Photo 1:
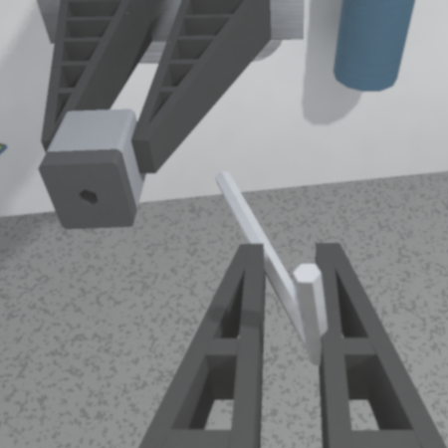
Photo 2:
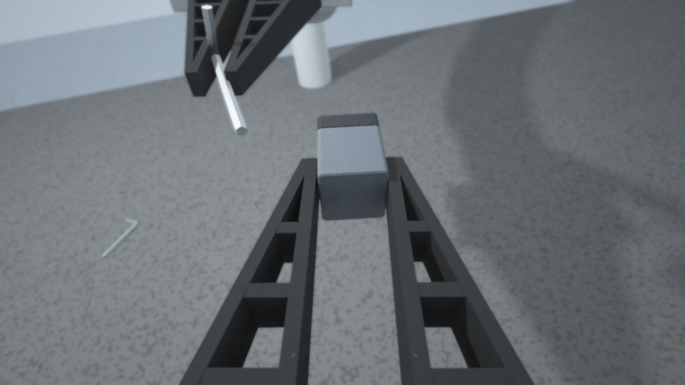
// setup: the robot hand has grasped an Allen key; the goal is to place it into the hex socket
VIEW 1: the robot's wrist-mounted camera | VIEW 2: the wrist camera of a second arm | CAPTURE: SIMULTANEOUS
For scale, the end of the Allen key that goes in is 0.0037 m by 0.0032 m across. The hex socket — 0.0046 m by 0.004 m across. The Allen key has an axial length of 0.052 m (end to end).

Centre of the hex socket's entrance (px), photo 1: (88, 197)
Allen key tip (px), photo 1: (222, 177)
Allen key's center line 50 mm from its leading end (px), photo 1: (316, 346)
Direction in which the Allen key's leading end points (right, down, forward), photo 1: [-0.35, -0.66, 0.66]
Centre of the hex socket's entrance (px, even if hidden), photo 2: (347, 139)
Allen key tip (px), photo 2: (241, 131)
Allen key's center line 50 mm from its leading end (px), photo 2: (215, 57)
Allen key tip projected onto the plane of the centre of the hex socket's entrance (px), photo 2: (241, 132)
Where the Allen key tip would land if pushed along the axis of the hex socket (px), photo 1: (222, 175)

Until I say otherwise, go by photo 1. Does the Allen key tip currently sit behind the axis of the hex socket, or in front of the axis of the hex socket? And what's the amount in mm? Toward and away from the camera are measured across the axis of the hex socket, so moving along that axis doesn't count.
In front, 15.3 mm

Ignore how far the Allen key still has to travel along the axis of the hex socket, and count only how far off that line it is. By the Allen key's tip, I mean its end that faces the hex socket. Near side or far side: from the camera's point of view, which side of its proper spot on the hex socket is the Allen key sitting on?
Near side

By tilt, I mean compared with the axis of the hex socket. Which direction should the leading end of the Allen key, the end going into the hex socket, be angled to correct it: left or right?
right

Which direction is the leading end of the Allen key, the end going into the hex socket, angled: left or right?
left

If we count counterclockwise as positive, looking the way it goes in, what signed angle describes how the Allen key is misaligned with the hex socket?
7°

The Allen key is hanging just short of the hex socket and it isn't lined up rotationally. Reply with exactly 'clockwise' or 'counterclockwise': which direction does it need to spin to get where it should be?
clockwise

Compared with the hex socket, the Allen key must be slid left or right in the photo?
Left

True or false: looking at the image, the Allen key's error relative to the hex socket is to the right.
True

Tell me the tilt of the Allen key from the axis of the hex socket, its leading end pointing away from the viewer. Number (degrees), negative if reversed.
7
